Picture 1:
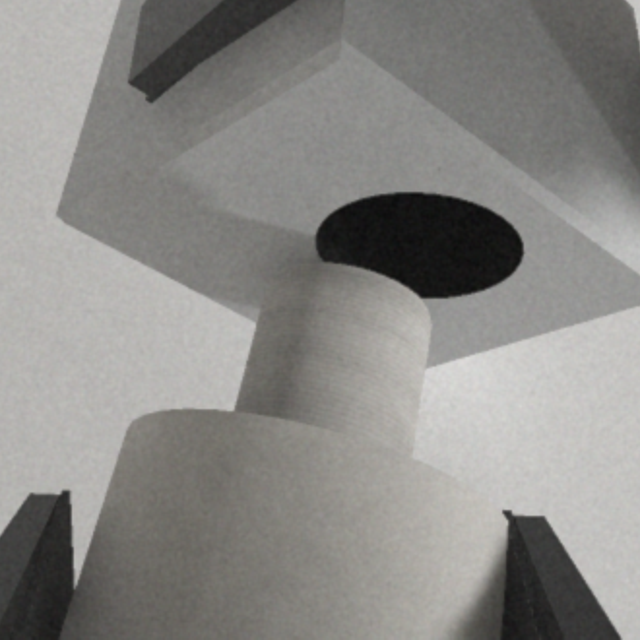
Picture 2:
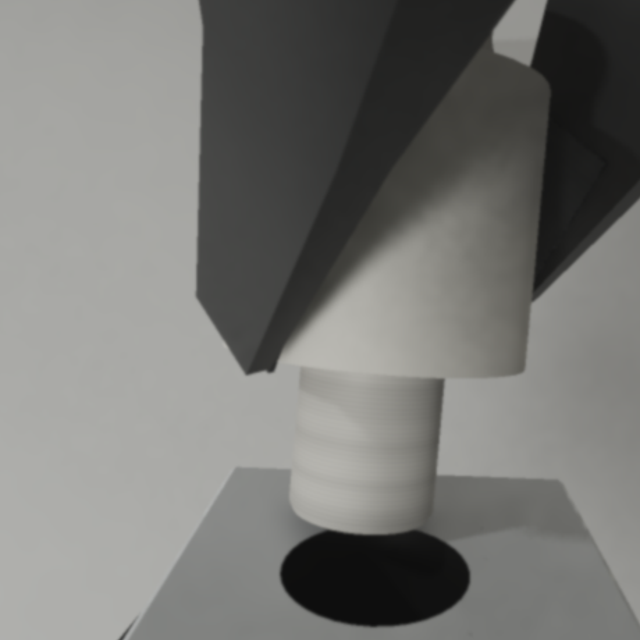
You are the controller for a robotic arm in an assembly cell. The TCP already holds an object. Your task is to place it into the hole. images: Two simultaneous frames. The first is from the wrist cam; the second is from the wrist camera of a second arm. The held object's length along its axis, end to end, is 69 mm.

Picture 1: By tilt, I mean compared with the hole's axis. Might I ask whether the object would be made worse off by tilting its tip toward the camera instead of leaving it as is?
Yes
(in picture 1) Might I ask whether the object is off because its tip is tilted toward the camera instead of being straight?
Yes
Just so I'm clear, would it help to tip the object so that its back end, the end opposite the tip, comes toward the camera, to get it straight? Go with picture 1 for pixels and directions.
Yes
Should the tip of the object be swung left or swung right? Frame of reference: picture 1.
It should be swung left.
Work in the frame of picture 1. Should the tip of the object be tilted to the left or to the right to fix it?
The tip should be tilted to the left.
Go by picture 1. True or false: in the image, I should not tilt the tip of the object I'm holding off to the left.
False
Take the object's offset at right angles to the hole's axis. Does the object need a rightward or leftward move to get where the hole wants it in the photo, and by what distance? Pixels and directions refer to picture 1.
Rightward, 7.1 mm
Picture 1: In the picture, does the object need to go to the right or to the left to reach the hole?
It needs to go to the right.
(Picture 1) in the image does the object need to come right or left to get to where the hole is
right
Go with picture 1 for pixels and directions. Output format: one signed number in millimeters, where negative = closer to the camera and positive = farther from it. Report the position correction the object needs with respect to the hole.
-10.3
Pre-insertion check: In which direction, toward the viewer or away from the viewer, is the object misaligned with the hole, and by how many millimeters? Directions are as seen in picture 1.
Away from the viewer, 10.3 mm
